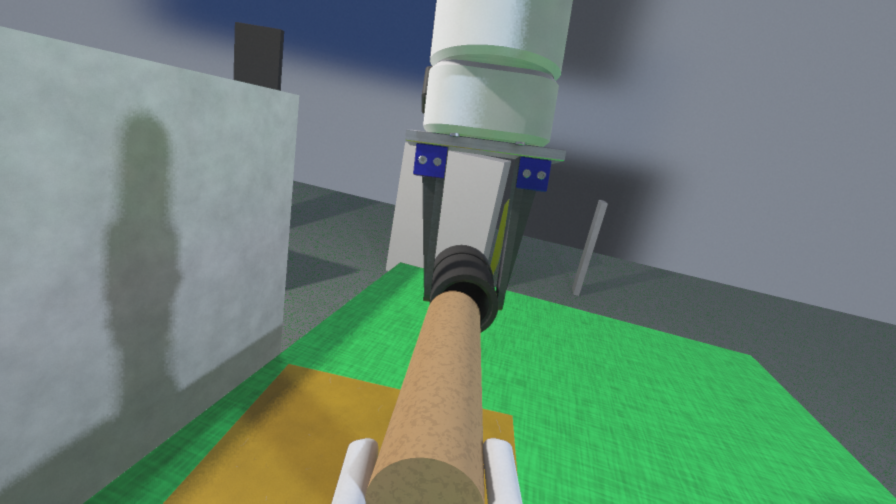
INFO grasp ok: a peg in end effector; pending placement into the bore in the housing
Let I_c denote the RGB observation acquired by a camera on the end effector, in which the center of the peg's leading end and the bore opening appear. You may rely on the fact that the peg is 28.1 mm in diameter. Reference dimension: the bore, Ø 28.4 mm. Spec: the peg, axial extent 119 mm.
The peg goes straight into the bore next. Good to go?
Not yet. Tilt the peg's tail end 4 deg to the right and 5 deg away from the viewer, pivoting on its tip. Move the peg 6.2 mm to the right. Then slide it straight in.
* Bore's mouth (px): (464, 306)
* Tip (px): (453, 316)
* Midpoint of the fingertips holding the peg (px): (430, 448)
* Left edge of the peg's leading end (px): (427, 317)
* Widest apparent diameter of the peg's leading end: 53 px
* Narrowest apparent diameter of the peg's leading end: 49 px
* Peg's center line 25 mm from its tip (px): (450, 336)
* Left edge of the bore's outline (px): (438, 308)
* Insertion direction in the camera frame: [0.00, -0.29, 0.96]
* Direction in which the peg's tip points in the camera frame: [0.07, -0.21, 0.97]
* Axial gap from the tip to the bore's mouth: 12.6 mm
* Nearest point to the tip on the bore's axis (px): (464, 316)
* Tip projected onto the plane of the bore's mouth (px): (453, 306)
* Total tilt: 6 deg
